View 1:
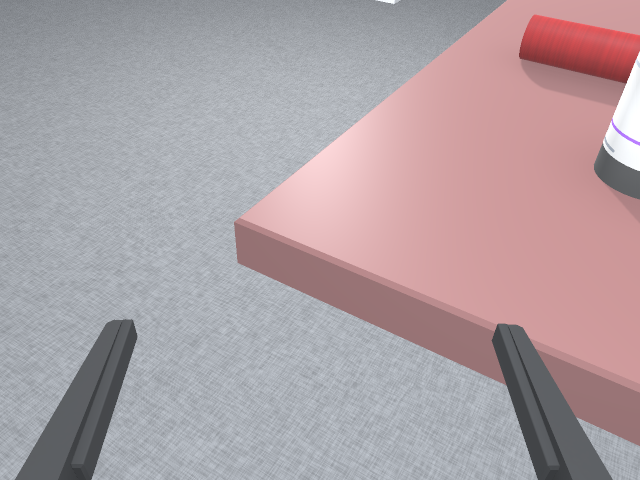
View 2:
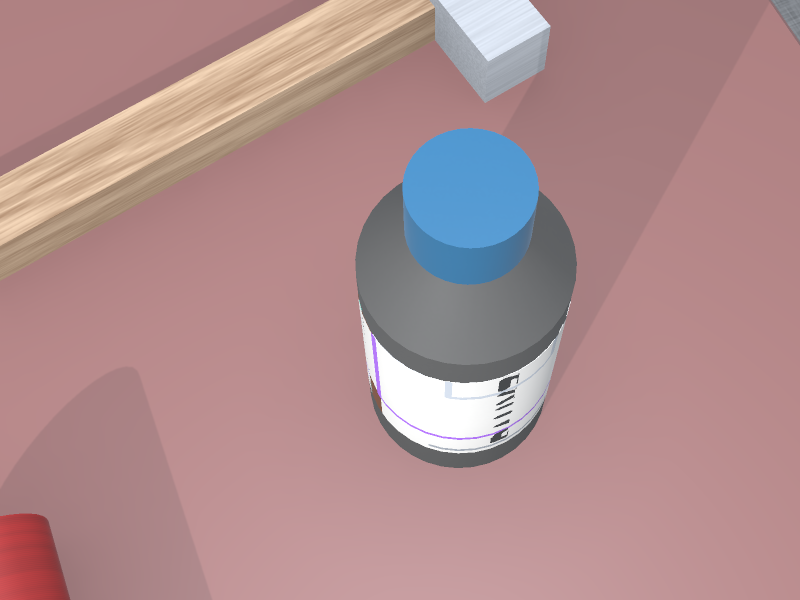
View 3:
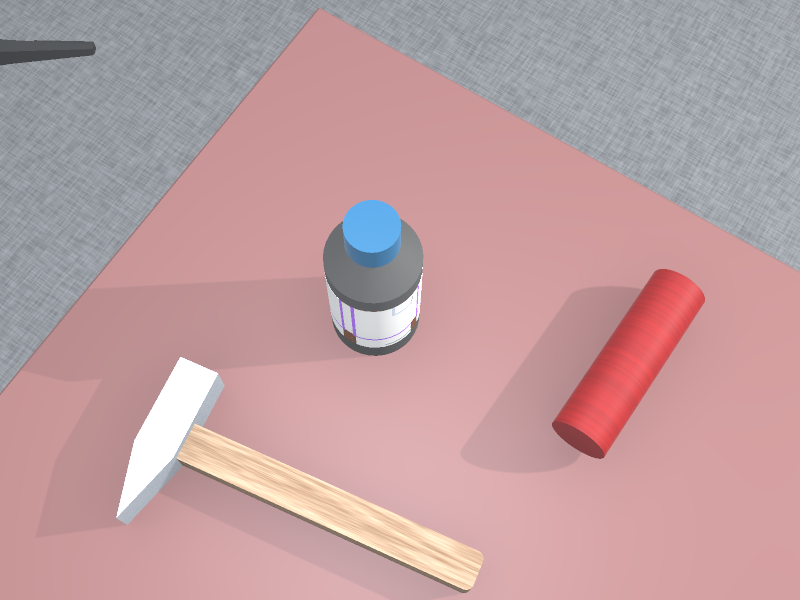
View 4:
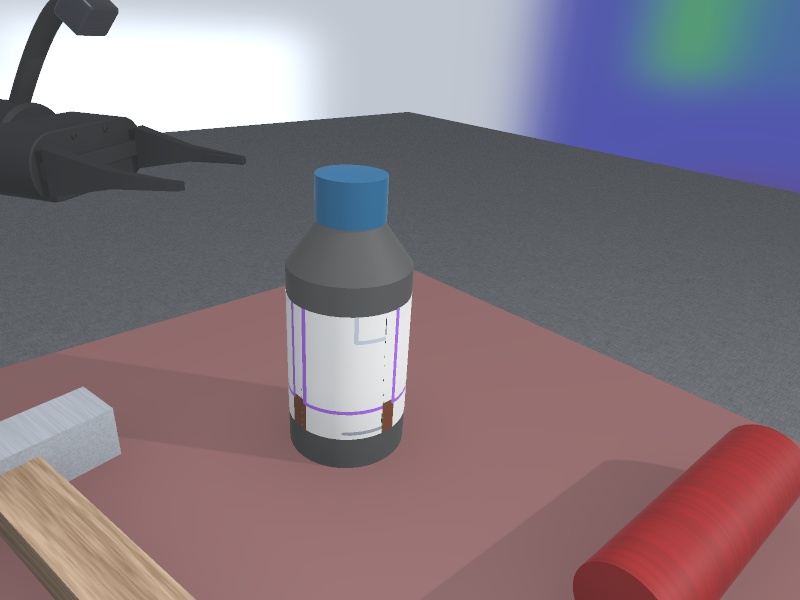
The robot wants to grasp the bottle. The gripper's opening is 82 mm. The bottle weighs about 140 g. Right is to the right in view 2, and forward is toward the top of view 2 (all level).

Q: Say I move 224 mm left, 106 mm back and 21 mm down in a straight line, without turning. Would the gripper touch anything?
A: Yes
